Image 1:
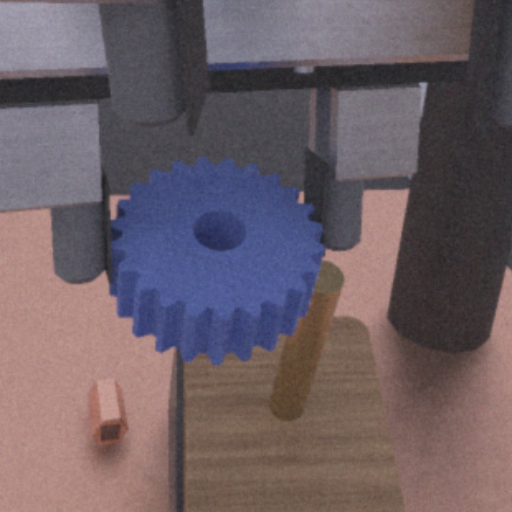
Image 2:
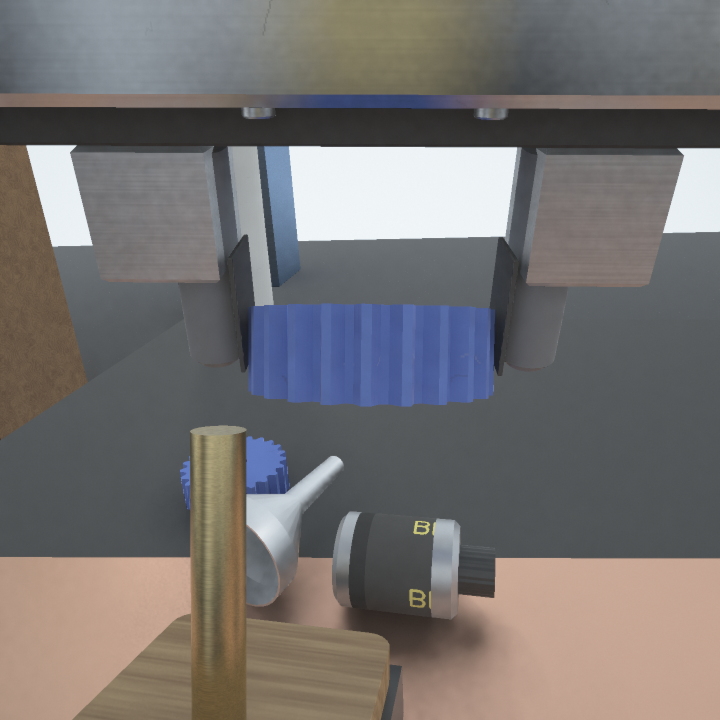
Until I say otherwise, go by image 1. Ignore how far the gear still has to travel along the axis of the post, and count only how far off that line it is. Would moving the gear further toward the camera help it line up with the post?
No
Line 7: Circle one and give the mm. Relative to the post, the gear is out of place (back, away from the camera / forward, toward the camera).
Forward, toward the camera, 14.8 mm
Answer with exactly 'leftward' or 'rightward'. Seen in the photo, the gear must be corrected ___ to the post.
rightward
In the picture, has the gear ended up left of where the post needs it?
Yes
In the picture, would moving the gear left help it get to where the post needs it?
No
